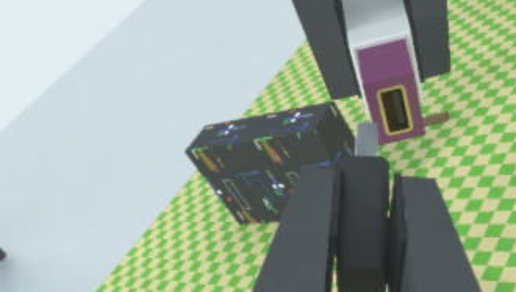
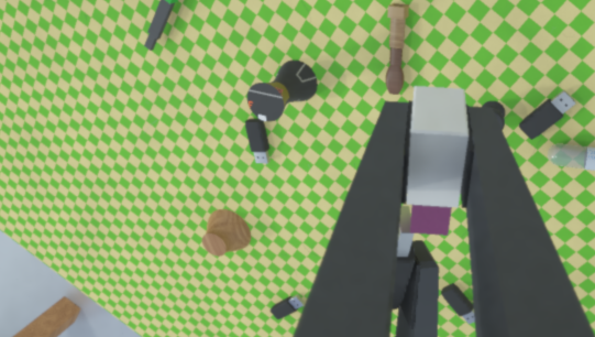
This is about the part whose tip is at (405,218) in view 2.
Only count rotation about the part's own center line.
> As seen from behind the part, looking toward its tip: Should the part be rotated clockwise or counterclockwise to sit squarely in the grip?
clockwise
